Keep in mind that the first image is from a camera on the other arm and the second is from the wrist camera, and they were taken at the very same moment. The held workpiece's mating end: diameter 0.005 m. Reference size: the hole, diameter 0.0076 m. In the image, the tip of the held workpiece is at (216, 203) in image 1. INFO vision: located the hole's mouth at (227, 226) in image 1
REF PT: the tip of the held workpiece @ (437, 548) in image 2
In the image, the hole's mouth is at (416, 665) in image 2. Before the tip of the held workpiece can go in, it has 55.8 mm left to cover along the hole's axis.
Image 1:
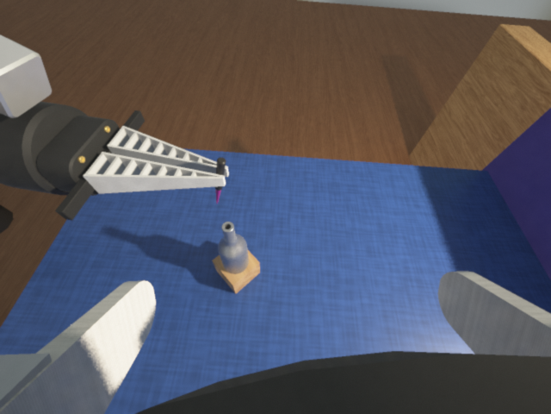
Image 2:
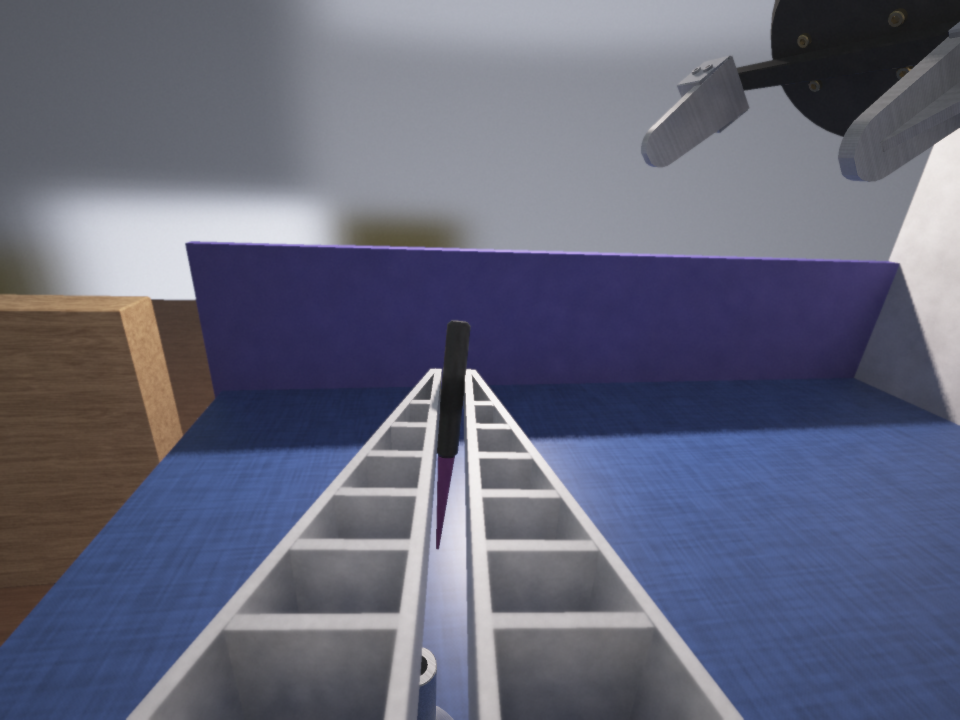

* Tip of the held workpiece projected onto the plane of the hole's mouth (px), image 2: (435, 672)
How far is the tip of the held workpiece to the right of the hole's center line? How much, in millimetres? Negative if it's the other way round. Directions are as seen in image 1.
-5
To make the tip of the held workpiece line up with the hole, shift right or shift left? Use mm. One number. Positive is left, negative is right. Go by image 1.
-5
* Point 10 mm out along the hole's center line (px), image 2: (416, 646)
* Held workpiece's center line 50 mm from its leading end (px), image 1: (220, 174)
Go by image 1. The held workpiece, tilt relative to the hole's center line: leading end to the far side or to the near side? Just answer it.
Far side
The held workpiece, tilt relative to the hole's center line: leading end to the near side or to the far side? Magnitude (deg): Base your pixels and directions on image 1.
Far side, 9°
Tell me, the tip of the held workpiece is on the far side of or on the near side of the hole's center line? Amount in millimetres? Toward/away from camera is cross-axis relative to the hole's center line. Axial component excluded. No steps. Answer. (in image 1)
Near side, 5 mm
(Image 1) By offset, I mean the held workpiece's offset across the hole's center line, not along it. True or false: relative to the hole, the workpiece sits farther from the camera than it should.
False
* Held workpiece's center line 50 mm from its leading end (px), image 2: (453, 385)
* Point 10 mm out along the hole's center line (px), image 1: (226, 222)
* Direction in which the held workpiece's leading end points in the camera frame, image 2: [-0.10, 0.98, 0.16]
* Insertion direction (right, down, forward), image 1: [-0.05, 0.55, 0.83]
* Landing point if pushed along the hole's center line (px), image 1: (224, 231)
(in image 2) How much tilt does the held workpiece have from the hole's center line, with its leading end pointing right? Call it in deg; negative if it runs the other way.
-4
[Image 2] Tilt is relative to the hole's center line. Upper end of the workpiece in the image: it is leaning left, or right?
right
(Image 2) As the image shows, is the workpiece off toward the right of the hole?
Yes
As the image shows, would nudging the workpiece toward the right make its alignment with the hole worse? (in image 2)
Yes
